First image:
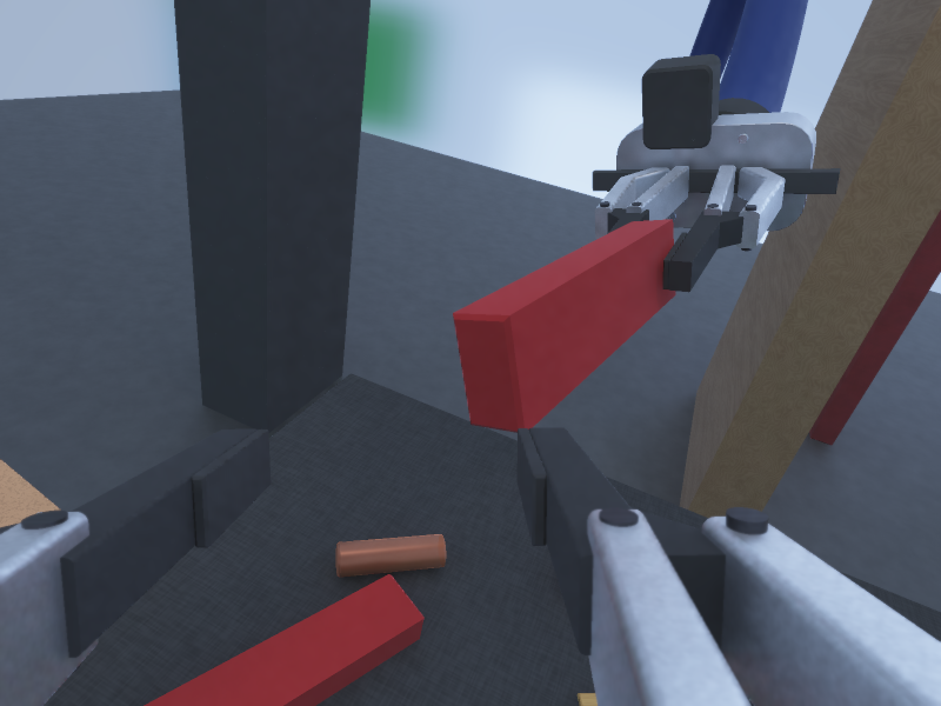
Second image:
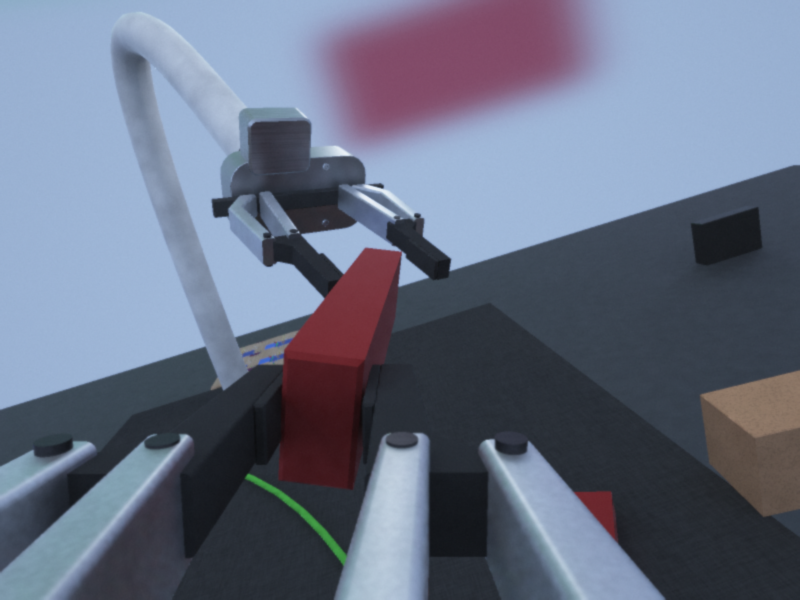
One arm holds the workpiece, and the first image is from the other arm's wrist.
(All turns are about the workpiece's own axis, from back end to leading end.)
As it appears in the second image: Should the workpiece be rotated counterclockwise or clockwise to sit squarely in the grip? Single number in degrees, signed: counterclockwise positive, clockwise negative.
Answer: 6
